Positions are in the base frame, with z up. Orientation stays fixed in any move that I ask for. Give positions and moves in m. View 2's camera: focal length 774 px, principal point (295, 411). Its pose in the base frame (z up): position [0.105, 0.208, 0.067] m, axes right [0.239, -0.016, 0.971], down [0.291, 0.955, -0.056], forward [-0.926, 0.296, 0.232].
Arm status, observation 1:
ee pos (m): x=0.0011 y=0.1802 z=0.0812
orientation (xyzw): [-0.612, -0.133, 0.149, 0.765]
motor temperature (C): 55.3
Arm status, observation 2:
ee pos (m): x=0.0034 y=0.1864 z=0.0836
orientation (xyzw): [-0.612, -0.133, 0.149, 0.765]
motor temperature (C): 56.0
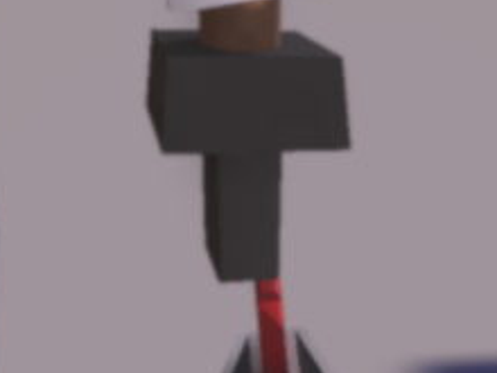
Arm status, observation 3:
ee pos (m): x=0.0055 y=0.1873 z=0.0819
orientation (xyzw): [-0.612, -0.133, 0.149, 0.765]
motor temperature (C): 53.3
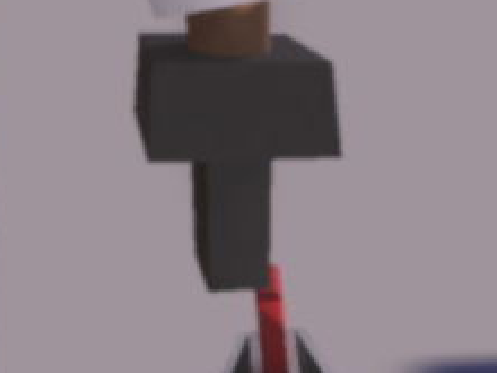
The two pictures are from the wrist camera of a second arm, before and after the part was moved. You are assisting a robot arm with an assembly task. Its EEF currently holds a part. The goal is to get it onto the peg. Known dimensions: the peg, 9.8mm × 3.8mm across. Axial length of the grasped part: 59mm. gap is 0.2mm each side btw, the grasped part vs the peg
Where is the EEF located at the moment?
x=0.0055 y=0.1873 z=0.0819
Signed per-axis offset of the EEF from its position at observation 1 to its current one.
x=0.0044 y=0.0071 z=0.0007
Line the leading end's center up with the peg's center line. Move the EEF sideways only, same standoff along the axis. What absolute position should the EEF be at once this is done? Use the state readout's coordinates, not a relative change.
x=0.0055 y=0.1865 z=0.0869
